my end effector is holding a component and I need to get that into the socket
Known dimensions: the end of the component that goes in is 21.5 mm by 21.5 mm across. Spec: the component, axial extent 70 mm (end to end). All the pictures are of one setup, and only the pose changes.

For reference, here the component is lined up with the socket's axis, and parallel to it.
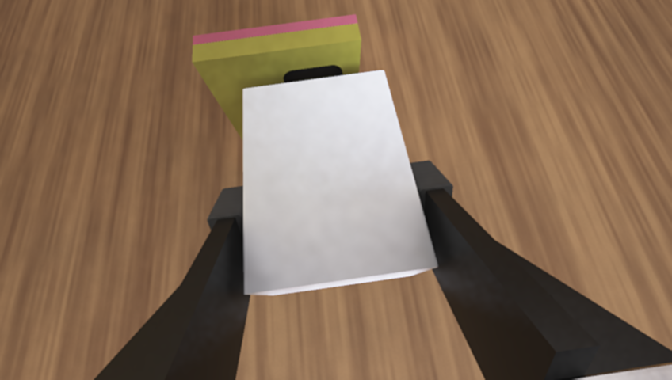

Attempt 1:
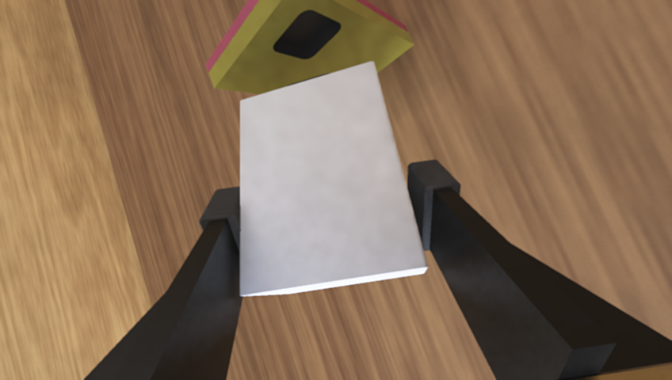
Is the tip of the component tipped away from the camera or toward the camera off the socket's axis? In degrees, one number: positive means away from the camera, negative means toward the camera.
15
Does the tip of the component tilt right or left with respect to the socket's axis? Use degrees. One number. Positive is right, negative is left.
11
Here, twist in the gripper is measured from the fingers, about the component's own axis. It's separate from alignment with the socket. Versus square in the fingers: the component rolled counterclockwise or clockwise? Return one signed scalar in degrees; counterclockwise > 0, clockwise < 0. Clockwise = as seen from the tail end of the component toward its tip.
13
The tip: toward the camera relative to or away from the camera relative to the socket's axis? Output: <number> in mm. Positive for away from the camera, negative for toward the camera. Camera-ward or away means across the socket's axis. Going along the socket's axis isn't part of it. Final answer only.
4
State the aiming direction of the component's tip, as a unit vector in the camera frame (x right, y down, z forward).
[-0.13, -0.93, 0.35]

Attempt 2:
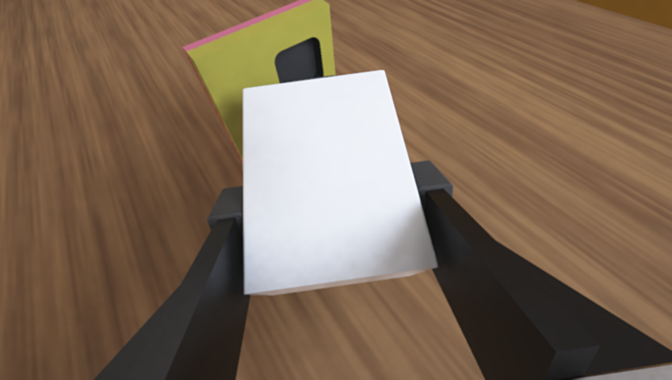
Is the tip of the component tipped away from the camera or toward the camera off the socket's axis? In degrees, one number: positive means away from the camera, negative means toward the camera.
4
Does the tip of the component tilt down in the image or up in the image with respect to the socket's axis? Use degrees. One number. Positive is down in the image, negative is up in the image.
-33
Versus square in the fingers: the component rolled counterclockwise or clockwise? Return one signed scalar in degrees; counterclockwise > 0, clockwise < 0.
0
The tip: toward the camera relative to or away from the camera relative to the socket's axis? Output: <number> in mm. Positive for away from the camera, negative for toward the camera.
-3
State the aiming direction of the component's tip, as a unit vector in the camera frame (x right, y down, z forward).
[-0.13, -0.93, 0.35]

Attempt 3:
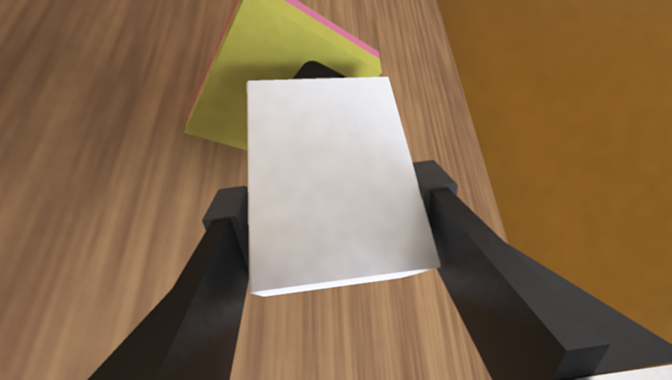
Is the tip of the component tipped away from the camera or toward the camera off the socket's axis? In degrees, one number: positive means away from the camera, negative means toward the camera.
-3
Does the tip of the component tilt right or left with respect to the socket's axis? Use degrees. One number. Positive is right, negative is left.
-5
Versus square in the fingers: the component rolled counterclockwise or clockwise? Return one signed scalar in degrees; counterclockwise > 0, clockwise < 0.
-9
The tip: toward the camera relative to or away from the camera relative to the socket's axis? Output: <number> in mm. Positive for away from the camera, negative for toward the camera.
-5
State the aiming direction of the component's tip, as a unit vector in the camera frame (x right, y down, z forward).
[-0.13, -0.93, 0.35]

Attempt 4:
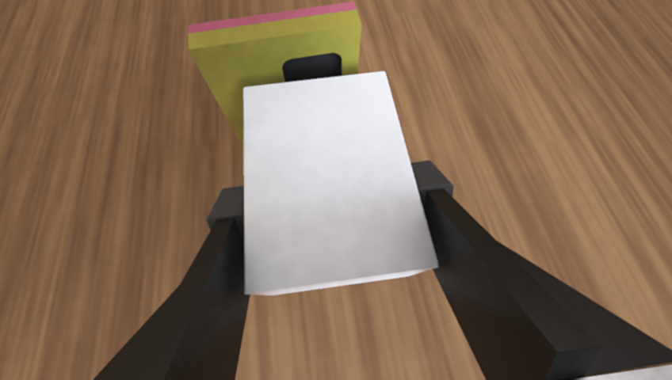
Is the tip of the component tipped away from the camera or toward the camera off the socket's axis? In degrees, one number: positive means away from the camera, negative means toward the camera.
-3
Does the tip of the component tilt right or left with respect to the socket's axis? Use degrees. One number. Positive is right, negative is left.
3
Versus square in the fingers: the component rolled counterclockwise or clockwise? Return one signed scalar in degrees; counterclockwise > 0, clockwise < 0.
-2
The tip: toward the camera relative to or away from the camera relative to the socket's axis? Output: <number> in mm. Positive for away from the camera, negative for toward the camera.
3
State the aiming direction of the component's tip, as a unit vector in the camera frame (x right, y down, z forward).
[-0.13, -0.93, 0.35]

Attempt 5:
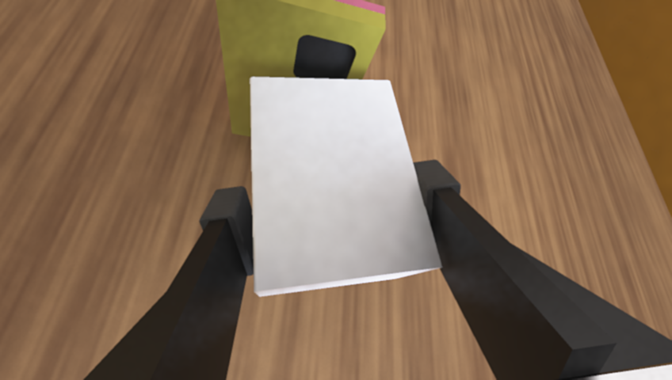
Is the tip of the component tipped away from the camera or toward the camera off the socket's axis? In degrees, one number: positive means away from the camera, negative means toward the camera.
-2
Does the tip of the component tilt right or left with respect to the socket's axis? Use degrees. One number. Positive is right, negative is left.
-11
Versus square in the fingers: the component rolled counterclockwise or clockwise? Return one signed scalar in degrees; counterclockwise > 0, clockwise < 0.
-13
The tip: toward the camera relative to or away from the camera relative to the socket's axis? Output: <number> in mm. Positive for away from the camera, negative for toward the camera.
5
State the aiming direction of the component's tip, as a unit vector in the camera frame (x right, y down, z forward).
[-0.13, -0.93, 0.35]

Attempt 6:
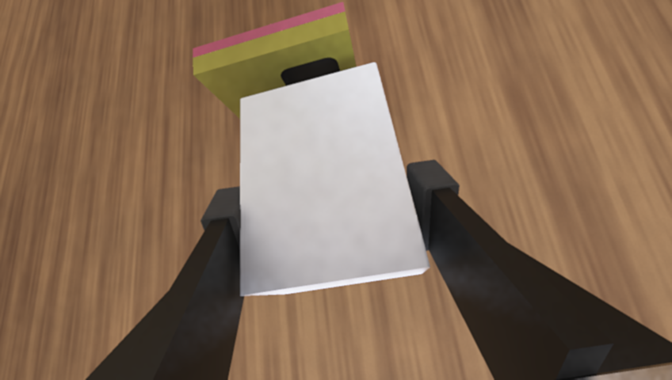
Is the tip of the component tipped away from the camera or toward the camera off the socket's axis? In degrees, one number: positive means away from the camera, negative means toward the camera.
4
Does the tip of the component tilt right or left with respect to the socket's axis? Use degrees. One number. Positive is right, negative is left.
1
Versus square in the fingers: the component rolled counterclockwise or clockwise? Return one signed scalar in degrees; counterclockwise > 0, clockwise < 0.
11
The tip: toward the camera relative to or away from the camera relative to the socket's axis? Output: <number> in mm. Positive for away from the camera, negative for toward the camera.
0
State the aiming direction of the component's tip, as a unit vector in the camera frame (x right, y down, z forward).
[-0.13, -0.93, 0.35]

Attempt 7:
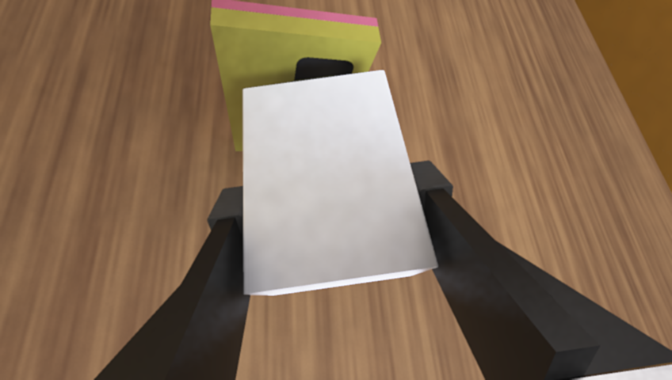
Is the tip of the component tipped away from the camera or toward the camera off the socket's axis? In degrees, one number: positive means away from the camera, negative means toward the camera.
1
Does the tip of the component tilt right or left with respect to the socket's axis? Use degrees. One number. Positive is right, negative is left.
-2
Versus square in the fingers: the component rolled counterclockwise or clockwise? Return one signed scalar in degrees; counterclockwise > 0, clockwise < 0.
0
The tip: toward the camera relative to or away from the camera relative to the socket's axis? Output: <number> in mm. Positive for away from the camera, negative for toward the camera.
0
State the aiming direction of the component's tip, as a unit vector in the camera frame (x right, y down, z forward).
[-0.13, -0.93, 0.35]
